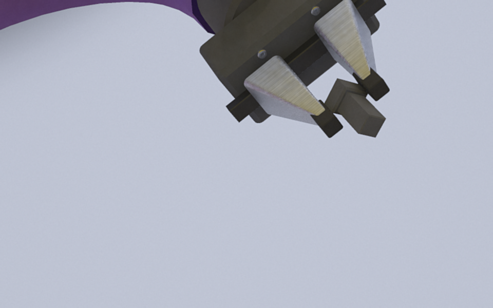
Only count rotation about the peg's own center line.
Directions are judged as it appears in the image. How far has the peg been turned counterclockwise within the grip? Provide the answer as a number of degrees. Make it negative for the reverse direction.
31

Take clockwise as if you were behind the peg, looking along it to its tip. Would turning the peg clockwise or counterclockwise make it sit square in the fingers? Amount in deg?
counterclockwise, 31°
